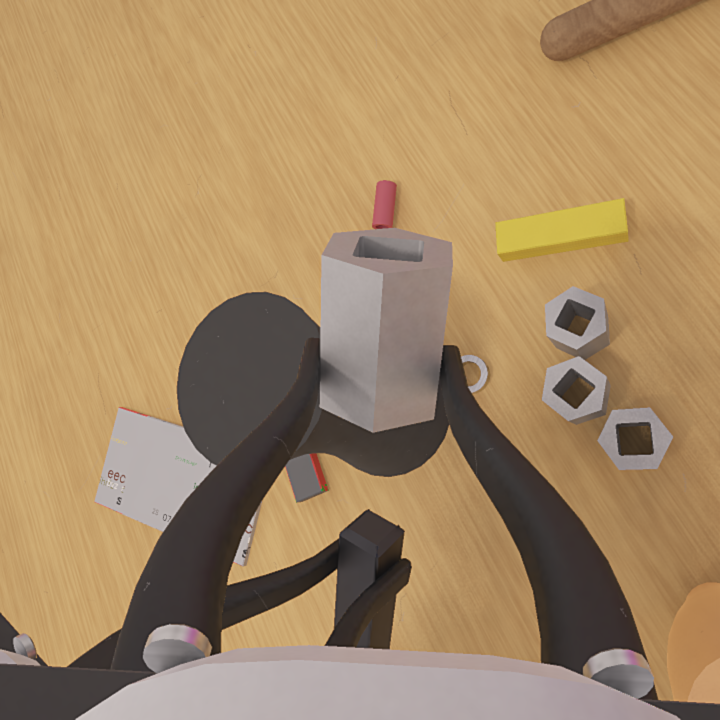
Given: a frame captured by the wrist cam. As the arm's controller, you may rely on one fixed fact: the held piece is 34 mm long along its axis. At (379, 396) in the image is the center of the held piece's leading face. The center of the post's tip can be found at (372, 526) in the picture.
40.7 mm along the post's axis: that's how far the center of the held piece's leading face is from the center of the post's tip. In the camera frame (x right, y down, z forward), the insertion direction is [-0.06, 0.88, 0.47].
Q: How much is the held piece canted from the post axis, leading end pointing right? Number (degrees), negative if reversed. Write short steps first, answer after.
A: Leading end at (379, 396)
30 mm back along its center line: (388, 268)
If it were straight, that would be at (390, 267)
The difference has a component of 2.5 px left
At about 5.07 px/mm, that's 2.5 / 5.07 = 0.5 mm
Its rear end leans asin(0.5 / 30) = 1° that way, so its leading end points right
=> 1
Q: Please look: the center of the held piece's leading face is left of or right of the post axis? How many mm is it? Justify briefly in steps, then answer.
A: Leading end at (379, 396), post at (372, 526)
Gap along the axis ≈ 40.7 mm
Pushed straight on, it lands at (367, 534)
Its miss has a component of 4.9 px left
Scale that way ≈ 3.92 px/mm
Offset = 4.9 / 3.92 = 1.3 mm
=> left, 1.3 mm
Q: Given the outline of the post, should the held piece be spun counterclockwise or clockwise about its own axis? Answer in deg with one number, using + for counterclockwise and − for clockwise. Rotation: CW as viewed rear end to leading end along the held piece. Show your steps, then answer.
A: Across its leading end, its midline runs from (325, 391) to (434, 402)
Matched to the post, that would run from (337, 378) to (425, 417)
So it's rolled about 30° counterclockwise
=> -30
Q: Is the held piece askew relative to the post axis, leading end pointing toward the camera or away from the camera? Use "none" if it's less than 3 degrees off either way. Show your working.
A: Leading end at (379, 396)
30 mm back along its center line: (388, 268)
If it were straight, that would be at (390, 267)
The difference has a component of 1.2 px toward the camera
At about 1.65 px/mm, that's 1.2 / 1.65 = 0.7 mm
Its rear end leans asin(0.7 / 30) = 1° that way, so its leading end points away from the camera
=> none
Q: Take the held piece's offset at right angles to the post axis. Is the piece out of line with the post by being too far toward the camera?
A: Yes
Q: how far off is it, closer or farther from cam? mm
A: closer, 2.8 mm
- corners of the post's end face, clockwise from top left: (344, 528), (368, 507), (401, 525), (377, 548)
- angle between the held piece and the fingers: 90 degrees
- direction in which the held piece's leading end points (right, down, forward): [-0.04, 0.87, 0.49]
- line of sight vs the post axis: 47 degrees
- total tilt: 2 degrees
